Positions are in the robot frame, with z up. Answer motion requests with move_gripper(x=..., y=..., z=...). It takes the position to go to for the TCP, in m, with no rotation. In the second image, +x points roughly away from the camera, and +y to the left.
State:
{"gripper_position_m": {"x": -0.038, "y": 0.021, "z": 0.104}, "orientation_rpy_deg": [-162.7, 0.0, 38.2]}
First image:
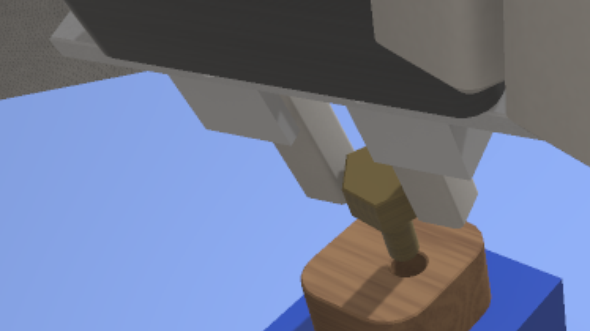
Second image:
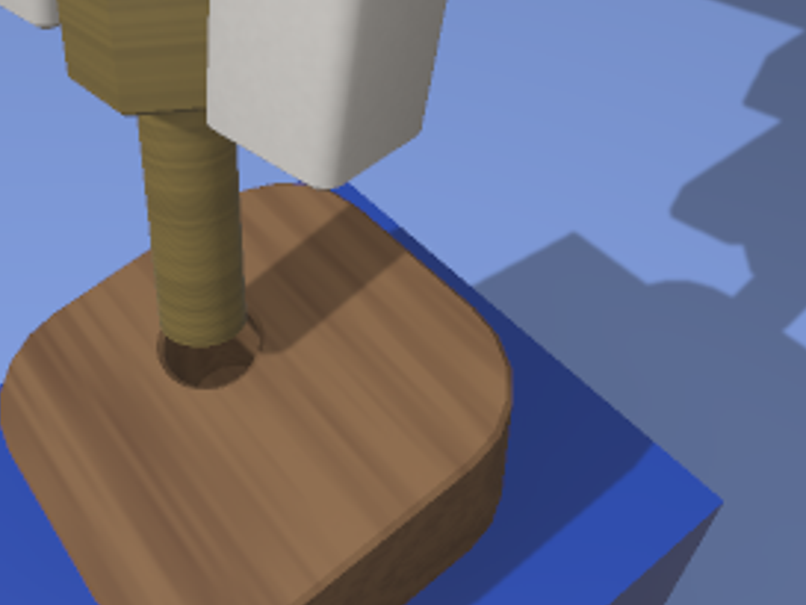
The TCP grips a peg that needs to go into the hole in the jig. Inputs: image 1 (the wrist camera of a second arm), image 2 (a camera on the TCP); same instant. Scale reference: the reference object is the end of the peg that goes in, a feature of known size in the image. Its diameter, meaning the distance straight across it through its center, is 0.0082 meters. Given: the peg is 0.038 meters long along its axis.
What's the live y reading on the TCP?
0.021 m
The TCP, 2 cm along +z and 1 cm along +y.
move_gripper(x=-0.038, y=0.031, z=0.124)
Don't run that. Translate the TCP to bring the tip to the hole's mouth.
move_gripper(x=-0.037, y=0.021, z=0.099)
